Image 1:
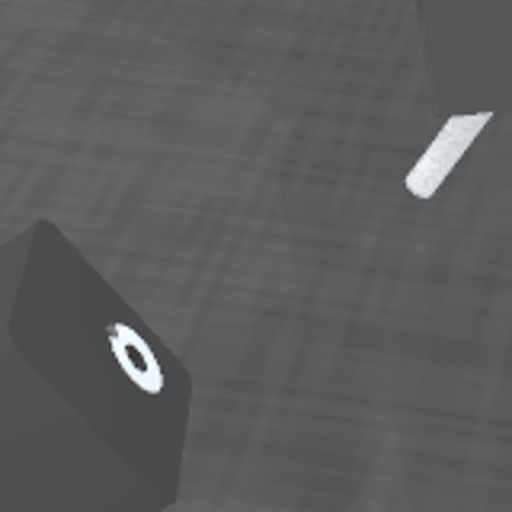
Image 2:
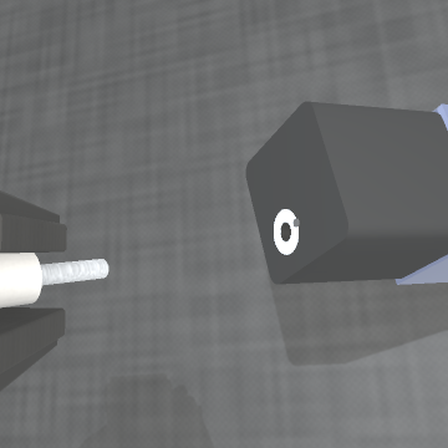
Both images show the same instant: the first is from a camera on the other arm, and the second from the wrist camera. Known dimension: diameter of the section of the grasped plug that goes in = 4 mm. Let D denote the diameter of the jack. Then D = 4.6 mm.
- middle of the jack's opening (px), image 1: x=136, y=358
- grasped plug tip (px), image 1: x=415, y=191
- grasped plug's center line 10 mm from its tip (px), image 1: x=460, y=131
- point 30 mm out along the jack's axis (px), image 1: x=312, y=240
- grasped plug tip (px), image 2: x=105, y=268
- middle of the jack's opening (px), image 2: x=285, y=231
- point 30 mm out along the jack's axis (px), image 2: x=166, y=233
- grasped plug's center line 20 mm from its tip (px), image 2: x=18, y=277
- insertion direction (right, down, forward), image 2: [0.93, 0.02, 0.38]
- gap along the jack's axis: 43.1 mm
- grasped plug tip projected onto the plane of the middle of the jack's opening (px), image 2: x=281, y=262
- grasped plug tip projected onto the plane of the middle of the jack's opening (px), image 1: x=162, y=359
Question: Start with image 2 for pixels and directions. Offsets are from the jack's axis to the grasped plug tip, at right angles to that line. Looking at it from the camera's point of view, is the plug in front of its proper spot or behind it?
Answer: behind
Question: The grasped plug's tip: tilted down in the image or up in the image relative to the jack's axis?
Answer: up
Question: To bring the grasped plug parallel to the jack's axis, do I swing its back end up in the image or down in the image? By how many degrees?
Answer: up, 3°
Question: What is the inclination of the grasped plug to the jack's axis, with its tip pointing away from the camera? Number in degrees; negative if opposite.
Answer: 19
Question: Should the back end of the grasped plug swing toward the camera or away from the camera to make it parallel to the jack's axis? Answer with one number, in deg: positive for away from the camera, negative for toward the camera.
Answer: 19
